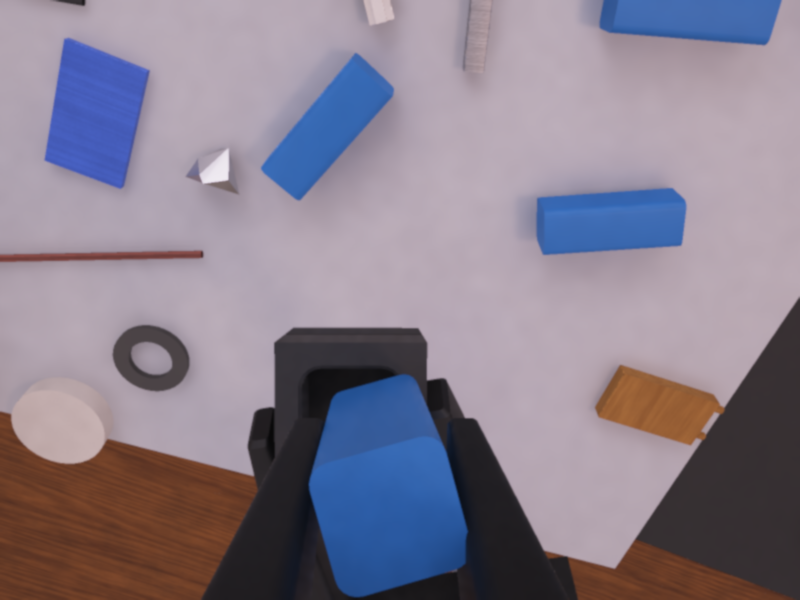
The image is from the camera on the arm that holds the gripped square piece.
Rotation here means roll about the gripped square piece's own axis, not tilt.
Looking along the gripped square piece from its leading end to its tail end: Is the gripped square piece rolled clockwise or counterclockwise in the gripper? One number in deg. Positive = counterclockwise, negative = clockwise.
-15
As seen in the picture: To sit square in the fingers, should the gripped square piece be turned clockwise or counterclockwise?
clockwise
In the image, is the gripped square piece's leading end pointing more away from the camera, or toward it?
away
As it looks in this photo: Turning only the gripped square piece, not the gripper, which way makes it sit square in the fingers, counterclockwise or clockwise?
clockwise
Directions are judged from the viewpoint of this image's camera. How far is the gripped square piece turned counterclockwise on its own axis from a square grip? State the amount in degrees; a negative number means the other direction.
15
